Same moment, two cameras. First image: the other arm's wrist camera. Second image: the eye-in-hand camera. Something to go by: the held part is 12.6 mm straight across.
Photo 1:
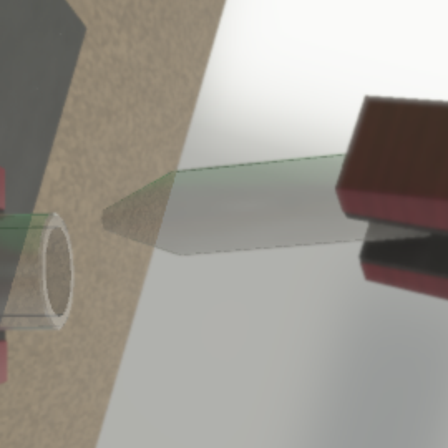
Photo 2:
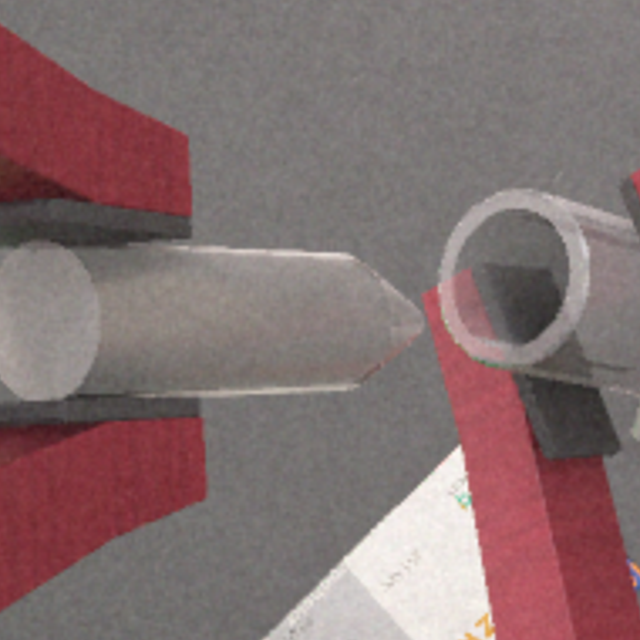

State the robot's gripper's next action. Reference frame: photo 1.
Tilt the held part's back end 4 degrees toward the bottom of the picture and 6 degrees to the far side, pivoting on its tip. Shift the held part 8 mm toward the bottom of the picture and 2 mm to the far side. Then slide it straight in.
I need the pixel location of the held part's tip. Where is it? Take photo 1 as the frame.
(105, 220)
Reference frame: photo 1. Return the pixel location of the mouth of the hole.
(58, 271)
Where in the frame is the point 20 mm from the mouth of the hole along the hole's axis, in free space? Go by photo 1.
(187, 269)
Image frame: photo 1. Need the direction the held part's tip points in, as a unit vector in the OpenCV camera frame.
[-0.97, 0.06, 0.24]
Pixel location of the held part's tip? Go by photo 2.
(410, 322)
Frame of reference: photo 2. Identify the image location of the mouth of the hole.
(510, 278)
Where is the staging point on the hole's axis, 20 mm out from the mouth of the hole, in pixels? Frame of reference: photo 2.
(385, 246)
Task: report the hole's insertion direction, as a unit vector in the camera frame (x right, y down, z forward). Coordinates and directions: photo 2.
[0.52, 0.09, 0.85]
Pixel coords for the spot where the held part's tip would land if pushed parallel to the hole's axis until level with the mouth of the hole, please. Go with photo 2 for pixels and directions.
(459, 332)
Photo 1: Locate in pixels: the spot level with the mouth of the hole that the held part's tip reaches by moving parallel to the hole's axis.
(53, 221)
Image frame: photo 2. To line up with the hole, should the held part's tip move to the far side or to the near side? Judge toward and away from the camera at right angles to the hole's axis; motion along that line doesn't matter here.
near side
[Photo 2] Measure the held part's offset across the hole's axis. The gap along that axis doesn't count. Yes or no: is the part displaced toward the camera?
No
